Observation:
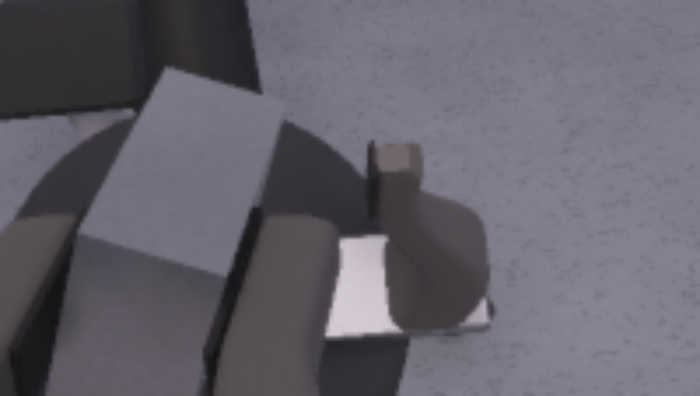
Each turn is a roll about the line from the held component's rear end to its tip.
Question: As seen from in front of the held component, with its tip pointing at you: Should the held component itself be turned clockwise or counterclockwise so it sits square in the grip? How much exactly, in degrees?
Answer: Clockwise, 19°
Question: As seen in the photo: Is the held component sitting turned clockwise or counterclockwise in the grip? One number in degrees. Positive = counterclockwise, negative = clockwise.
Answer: -19
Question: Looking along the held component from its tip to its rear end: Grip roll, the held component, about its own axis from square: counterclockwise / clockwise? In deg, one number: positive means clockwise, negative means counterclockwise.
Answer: -19
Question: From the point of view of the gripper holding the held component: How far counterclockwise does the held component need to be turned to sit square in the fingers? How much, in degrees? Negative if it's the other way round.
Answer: 19
